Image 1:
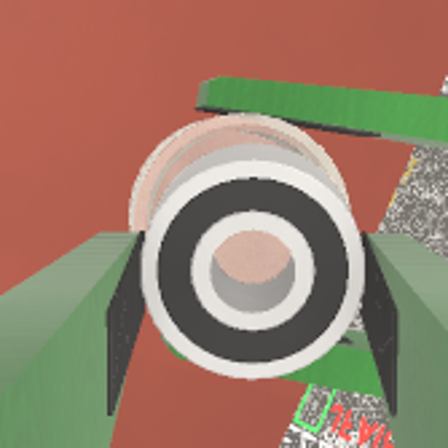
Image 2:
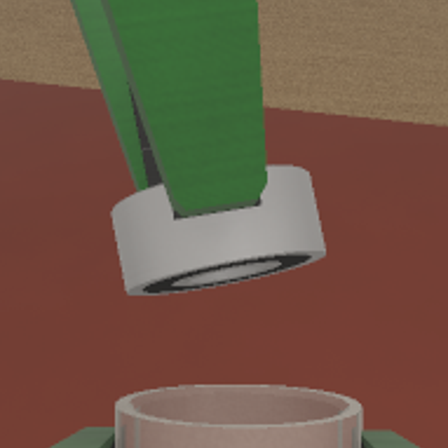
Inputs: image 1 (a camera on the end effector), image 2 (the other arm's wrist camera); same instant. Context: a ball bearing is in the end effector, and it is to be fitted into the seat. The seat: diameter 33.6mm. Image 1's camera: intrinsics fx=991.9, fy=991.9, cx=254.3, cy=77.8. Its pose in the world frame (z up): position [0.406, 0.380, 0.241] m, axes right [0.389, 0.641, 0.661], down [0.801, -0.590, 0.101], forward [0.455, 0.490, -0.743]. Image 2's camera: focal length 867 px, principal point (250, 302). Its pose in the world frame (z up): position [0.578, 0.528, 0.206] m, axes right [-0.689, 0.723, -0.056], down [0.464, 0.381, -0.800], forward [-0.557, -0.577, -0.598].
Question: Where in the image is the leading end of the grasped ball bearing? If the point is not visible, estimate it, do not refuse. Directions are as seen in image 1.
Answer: (252, 245)

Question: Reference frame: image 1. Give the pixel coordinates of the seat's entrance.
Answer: (244, 223)

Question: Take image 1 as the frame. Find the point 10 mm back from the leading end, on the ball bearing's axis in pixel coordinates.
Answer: (252, 264)

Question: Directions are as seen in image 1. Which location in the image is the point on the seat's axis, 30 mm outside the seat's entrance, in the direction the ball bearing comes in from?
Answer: (275, 238)

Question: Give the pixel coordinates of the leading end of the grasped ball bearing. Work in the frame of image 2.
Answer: (227, 274)

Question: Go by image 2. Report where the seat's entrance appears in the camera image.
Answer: (239, 402)

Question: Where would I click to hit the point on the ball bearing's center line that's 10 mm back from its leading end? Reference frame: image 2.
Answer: (215, 214)

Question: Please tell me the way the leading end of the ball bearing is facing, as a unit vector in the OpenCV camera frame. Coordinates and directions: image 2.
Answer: [0.20, 0.98, -0.07]

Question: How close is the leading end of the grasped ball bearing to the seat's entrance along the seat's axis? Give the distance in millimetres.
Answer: 20.8 mm

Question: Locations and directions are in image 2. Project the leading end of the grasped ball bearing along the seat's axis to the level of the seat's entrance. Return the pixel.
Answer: (225, 401)

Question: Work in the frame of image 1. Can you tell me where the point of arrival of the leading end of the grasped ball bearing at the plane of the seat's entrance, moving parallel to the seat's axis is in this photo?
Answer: (234, 234)

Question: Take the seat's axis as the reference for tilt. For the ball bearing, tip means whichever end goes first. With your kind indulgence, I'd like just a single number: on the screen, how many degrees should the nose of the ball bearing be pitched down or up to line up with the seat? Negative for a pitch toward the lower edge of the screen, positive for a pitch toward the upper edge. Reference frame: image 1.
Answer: -11°

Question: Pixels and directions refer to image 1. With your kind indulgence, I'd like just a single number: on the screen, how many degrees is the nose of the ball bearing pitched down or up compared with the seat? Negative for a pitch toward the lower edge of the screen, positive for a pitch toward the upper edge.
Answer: +11°

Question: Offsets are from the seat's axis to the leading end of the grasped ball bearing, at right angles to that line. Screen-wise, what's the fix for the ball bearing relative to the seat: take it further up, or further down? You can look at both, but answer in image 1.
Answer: Take it further up on the screen.

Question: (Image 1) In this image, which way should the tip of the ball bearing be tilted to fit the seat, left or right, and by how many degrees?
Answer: Left, 9 degrees

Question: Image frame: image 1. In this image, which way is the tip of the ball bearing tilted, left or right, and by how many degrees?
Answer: Right, 9 degrees
